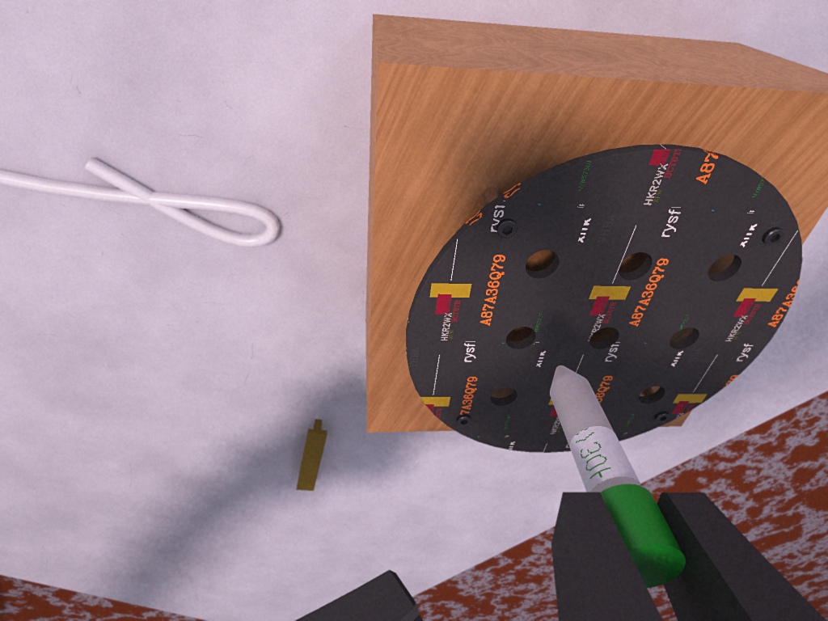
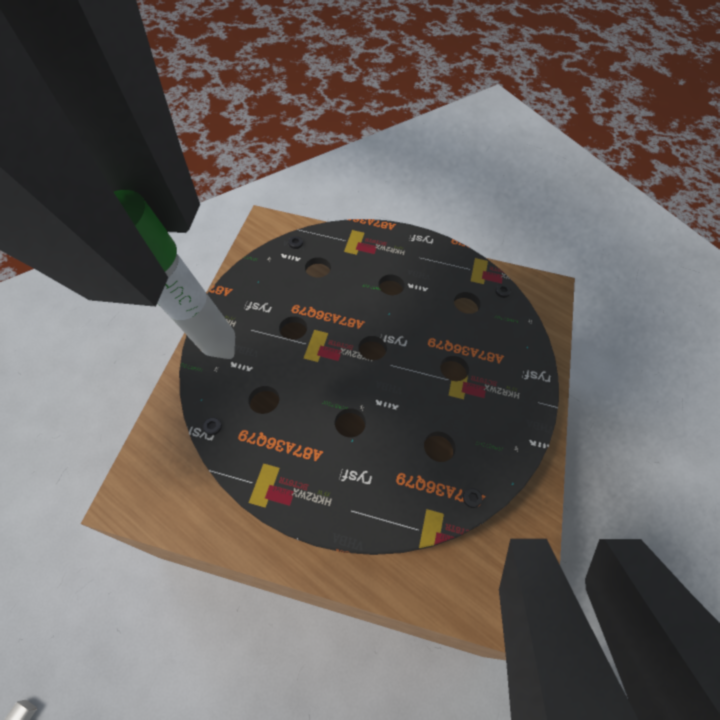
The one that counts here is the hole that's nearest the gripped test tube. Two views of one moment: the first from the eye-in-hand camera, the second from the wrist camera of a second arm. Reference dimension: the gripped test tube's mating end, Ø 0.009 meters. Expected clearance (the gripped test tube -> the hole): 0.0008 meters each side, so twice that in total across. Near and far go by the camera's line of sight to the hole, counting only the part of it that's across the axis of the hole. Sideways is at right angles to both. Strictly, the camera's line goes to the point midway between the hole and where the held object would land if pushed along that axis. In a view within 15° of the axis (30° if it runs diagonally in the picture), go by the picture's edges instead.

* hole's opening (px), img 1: [542, 264]
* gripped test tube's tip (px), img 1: [560, 369]
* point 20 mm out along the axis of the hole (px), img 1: [562, 303]
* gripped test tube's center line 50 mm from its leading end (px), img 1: [647, 565]
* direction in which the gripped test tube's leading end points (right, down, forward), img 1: [0.00, -0.49, 0.87]
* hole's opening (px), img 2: [263, 399]
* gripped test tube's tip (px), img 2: [229, 355]
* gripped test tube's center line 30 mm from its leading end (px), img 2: [173, 286]
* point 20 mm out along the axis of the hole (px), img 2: [255, 372]
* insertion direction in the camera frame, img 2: [-0.04, 0.50, 0.87]
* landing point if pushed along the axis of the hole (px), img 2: [255, 422]
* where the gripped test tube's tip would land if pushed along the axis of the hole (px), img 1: [514, 265]
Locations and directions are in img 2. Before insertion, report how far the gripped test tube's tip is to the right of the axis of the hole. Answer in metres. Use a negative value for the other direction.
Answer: -0.0051
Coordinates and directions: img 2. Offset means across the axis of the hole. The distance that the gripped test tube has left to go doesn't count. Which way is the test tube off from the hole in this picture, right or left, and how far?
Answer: Left, 5.1 mm
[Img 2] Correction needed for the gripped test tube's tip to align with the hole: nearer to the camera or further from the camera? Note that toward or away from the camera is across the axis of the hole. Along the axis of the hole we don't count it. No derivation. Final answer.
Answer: further
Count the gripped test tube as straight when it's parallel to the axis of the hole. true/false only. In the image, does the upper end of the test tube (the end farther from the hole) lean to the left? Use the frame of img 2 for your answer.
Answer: true
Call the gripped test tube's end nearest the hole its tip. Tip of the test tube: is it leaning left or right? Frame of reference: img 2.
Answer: Right.
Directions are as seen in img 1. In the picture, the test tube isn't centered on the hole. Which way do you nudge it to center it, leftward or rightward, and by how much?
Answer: Rightward, 7.6 mm
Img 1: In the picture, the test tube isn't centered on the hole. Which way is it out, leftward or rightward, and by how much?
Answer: Leftward, 7.6 mm
